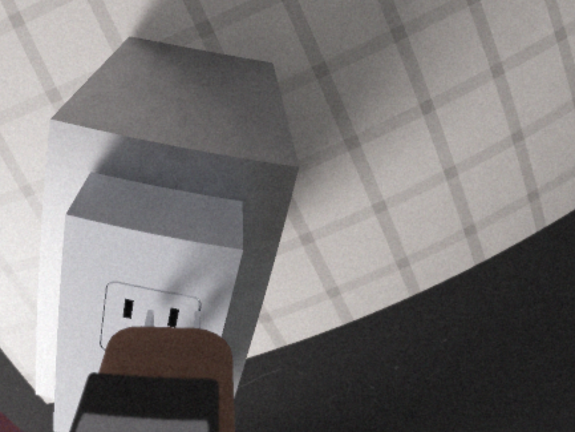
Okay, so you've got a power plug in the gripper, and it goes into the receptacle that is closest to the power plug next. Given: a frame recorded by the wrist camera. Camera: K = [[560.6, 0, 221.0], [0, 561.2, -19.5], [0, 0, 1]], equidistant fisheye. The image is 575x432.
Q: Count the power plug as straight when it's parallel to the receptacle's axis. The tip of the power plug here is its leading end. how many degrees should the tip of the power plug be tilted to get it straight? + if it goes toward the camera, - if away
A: +6°

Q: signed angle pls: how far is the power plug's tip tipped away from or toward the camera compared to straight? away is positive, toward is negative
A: +6°

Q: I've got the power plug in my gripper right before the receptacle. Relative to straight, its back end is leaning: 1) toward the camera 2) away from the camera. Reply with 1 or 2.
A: 1

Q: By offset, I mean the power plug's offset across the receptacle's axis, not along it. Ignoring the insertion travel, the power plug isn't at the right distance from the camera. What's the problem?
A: It's too close to the camera.

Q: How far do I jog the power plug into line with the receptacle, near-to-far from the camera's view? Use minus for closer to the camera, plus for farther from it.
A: +2 mm

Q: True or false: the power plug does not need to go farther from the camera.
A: False

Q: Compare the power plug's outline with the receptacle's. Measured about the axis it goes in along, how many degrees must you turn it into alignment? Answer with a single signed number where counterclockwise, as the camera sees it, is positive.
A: -10 degrees

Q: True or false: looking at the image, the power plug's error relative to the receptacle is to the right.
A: True
